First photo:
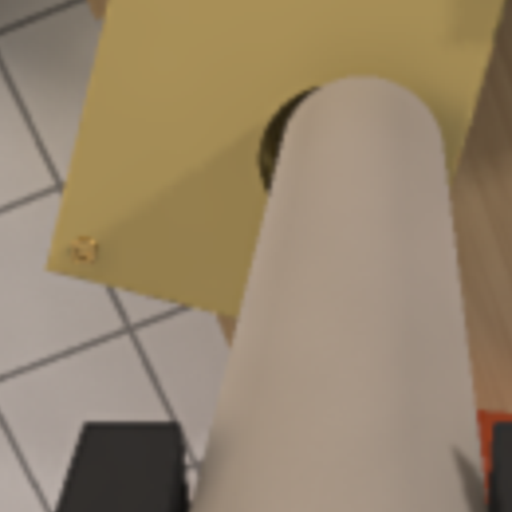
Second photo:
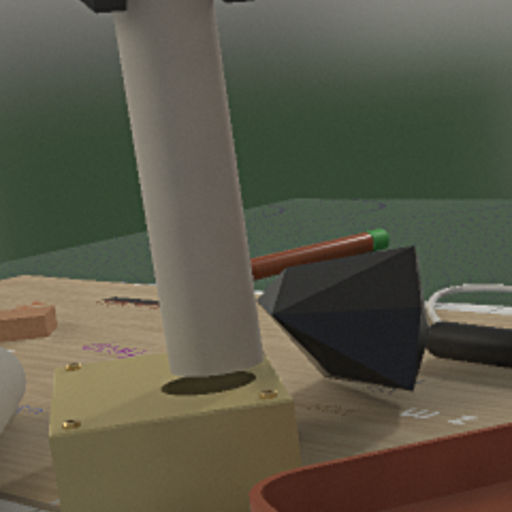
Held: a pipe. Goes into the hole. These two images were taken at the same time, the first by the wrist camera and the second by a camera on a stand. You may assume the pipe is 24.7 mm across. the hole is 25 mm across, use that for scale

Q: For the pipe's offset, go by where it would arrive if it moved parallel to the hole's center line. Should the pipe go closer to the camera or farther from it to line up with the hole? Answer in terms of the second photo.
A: Closer
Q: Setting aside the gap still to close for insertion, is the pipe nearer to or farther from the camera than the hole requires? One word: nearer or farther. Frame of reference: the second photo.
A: farther
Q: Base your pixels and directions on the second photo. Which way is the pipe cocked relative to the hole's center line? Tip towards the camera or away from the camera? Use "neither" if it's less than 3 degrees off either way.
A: neither
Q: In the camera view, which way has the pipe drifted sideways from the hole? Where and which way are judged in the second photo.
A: To the right
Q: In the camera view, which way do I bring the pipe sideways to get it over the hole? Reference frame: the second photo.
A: To the left
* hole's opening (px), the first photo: (338, 161)
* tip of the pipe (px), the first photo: (362, 154)
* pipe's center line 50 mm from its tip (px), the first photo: (354, 294)
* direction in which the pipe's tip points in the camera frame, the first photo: [0.01, -0.21, 0.98]
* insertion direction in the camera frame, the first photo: [0.00, -0.21, 0.98]
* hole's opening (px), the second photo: (208, 382)
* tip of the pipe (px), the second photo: (217, 364)
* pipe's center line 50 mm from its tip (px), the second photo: (188, 174)
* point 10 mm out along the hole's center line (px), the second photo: (203, 345)
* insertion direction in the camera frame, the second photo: [0.09, 0.96, 0.28]
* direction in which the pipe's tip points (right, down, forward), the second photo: [0.10, 0.96, 0.28]
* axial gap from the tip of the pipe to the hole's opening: 4 mm
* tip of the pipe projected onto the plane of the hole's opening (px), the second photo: (219, 378)
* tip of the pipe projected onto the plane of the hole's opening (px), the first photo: (363, 146)
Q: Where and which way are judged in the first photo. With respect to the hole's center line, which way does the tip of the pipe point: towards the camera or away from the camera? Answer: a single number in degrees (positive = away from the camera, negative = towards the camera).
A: 0
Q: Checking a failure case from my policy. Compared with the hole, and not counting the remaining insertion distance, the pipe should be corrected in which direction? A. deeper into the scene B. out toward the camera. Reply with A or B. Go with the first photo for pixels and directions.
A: A
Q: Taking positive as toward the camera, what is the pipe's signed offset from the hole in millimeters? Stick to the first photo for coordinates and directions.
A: +3 mm
